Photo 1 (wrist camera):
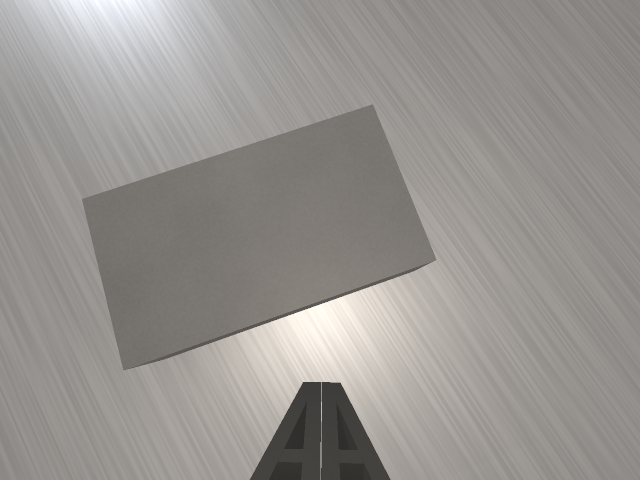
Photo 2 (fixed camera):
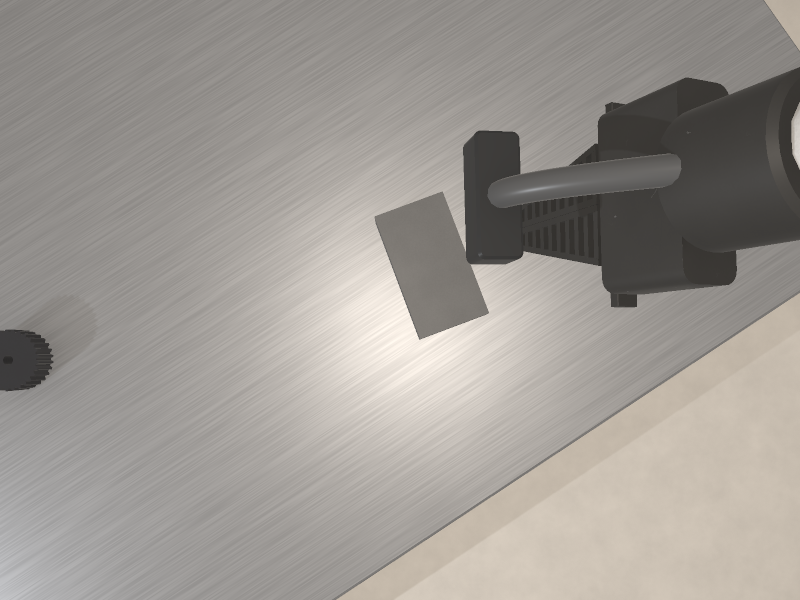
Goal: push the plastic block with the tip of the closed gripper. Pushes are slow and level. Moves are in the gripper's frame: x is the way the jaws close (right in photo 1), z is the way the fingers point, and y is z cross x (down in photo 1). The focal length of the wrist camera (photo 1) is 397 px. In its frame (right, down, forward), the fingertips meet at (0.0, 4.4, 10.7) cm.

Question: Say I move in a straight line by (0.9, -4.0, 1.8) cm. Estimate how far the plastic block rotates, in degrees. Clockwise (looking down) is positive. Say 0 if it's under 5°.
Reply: -23

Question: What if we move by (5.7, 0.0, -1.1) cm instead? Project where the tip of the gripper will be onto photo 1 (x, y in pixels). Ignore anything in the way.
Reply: (558, 434)
